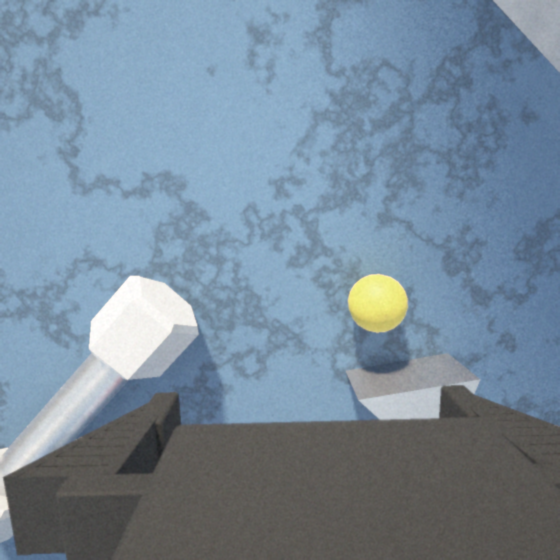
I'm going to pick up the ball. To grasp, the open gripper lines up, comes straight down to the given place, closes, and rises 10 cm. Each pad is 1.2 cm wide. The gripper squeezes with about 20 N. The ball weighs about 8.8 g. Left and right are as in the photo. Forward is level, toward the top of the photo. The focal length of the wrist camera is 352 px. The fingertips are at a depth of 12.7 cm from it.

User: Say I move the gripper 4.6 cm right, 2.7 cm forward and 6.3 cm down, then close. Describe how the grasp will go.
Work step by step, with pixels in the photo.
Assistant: Open fingertips: (298, 298) and (475, 294)
Their height above the table: 1.7 cm
Way in: clear.
The fingers overlap it by 1.3 cm from their tips.
Width at the pads: 2.9 cm
Once gripped, the pads press on it about 10° from head-on.
Weight: about 8.8 g
Center of mass: (377, 303), 0.4 cm horizontally from the middle of where it's gripped
The pads can hold that.
Answer: It's held firmly, and lifts cleanly.
